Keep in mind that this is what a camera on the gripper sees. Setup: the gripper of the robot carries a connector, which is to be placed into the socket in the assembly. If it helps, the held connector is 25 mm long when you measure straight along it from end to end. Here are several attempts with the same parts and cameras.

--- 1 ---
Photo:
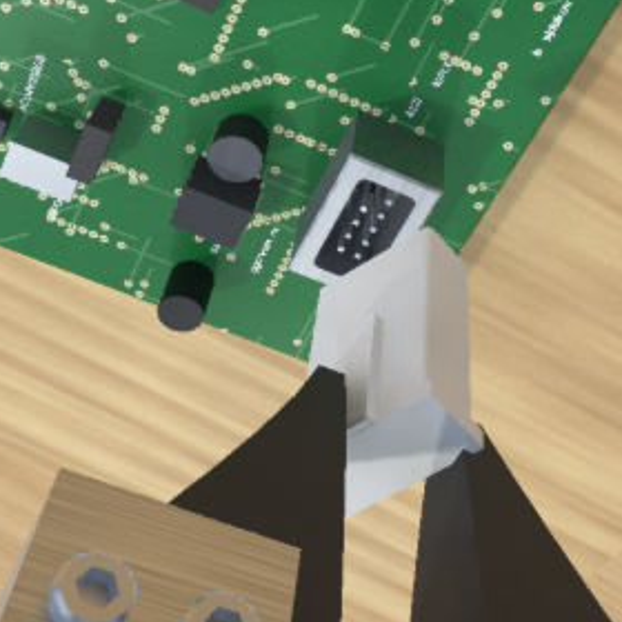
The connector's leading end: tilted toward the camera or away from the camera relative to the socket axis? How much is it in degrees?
Away, 1 deg
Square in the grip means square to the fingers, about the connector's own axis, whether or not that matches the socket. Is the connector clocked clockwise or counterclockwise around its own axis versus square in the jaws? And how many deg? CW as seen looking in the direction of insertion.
Clockwise, 28 deg
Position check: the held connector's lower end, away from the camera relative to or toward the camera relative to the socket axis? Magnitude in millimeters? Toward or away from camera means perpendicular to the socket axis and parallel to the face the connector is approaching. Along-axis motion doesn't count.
Toward, 11 mm
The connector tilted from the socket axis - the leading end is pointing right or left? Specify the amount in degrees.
Left, 1 deg
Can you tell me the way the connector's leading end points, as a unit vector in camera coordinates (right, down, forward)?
[0.02, -0.46, 0.89]

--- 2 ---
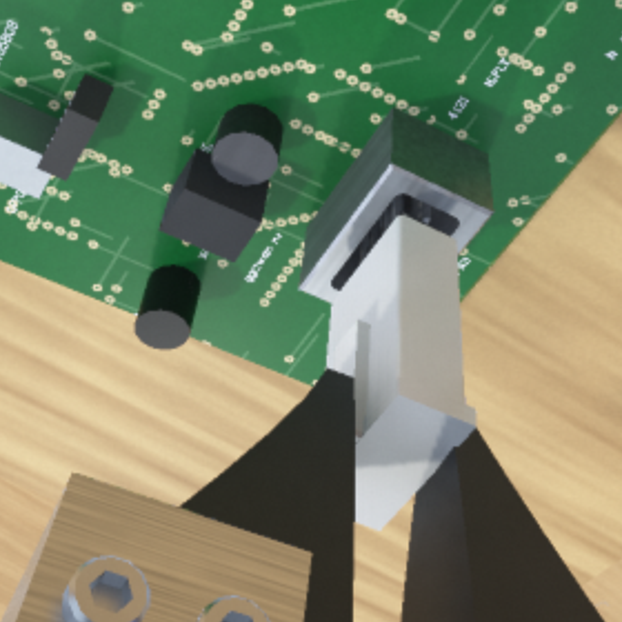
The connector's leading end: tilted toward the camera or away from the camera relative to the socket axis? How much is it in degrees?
0 deg
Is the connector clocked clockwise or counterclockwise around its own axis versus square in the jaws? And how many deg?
Clockwise, 5 deg
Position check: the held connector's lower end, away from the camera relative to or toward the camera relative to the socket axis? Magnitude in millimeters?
0 mm
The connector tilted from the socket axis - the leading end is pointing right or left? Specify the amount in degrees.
0 deg
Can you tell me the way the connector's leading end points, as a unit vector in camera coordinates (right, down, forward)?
[-0.01, -0.51, 0.86]

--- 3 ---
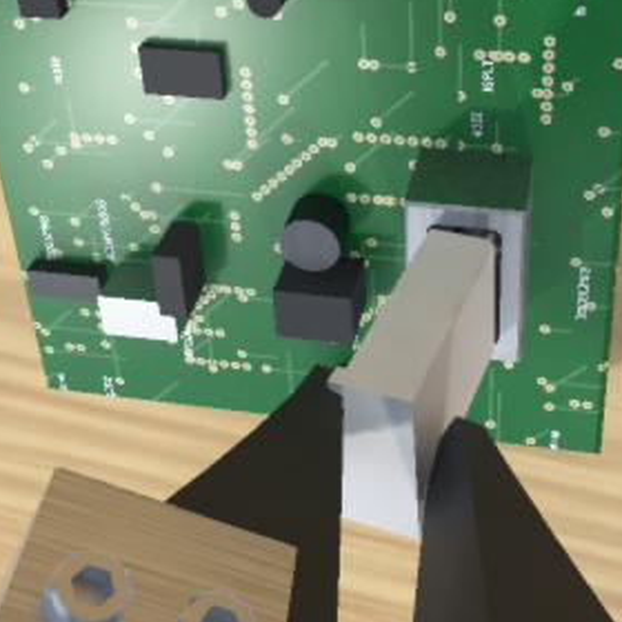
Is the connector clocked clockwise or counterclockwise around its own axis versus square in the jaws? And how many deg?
Counterclockwise, 29 deg
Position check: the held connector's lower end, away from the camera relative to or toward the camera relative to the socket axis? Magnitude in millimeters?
0 mm
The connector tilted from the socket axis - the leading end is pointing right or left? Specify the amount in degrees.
Right, 11 deg
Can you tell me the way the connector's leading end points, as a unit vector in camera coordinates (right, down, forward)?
[0.34, -0.43, 0.84]

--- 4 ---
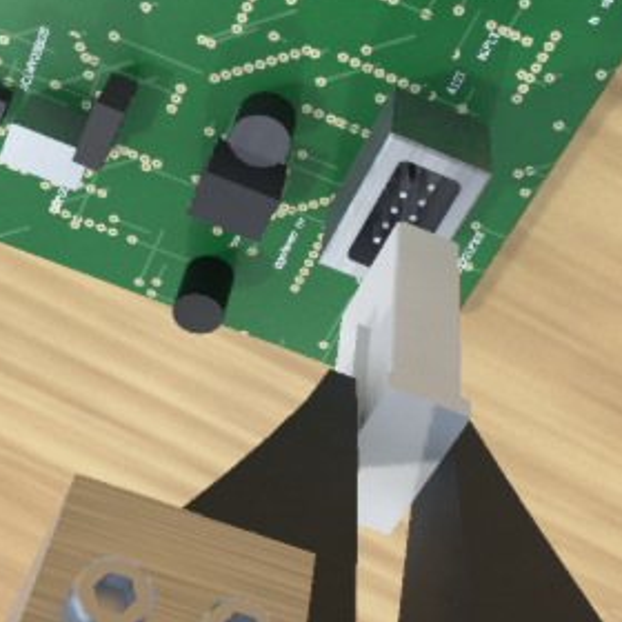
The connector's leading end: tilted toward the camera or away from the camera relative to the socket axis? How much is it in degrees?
0 deg
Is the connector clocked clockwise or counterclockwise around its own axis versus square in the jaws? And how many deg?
0 deg
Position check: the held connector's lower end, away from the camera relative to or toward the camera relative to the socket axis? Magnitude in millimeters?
0 mm
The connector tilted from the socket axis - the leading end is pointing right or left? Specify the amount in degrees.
0 deg
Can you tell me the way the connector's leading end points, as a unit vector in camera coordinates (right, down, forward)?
[0.02, -0.46, 0.89]

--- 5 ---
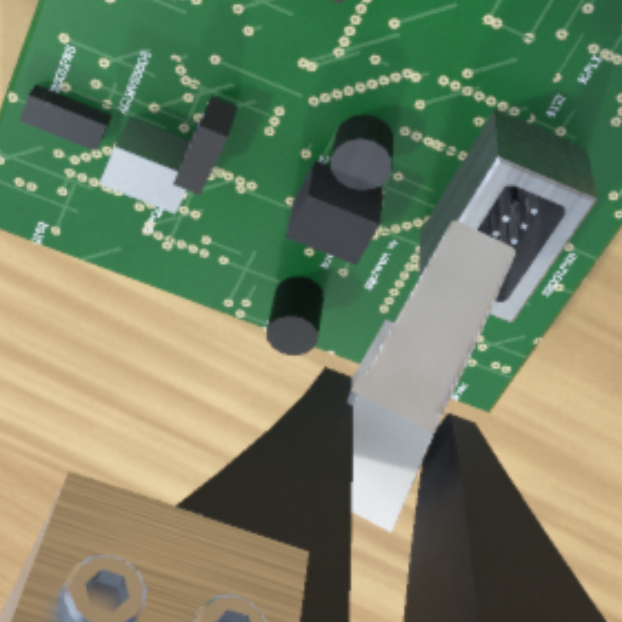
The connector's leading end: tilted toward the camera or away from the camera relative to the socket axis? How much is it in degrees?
Toward, 3 deg
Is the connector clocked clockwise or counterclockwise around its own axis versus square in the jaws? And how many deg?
Counterclockwise, 12 deg
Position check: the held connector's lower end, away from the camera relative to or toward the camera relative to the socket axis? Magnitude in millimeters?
Toward, 4 mm
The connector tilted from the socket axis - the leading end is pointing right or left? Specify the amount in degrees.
Right, 21 deg
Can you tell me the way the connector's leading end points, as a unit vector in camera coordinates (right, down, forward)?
[0.37, -0.50, 0.79]
